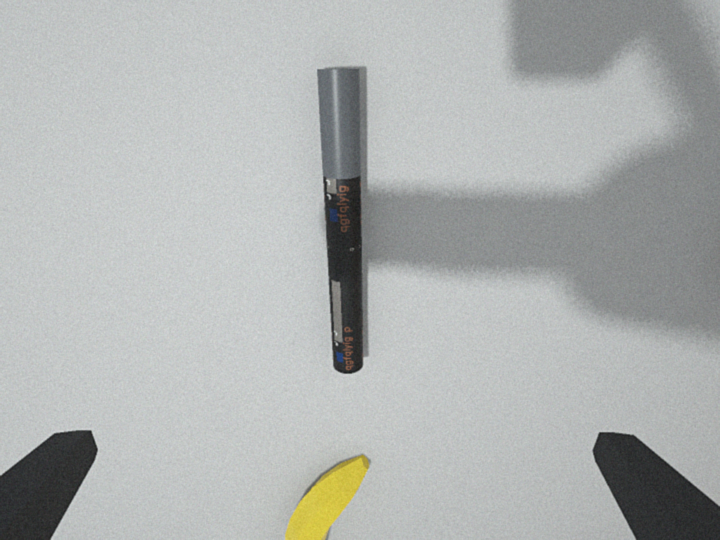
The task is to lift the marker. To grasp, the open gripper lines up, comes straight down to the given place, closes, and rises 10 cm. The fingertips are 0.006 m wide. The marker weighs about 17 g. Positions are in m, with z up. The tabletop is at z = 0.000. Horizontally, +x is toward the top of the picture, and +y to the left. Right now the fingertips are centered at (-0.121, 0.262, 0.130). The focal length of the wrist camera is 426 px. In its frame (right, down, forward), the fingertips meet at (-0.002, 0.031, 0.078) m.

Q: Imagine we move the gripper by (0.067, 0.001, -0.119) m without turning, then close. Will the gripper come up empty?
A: Yes.

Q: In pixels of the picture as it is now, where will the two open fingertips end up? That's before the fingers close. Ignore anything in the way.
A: (218, 42) and (471, 48)

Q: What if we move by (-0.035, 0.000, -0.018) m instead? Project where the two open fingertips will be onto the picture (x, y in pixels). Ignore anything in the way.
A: (172, 480) and (528, 480)

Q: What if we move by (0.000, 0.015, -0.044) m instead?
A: (126, 311) and (460, 314)

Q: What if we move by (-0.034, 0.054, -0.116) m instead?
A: (132, 292) and (333, 294)

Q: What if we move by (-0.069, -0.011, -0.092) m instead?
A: (273, 385) and (477, 386)

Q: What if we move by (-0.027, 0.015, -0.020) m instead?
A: (106, 452) and (469, 453)

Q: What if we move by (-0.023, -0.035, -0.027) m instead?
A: (309, 418) and (654, 419)
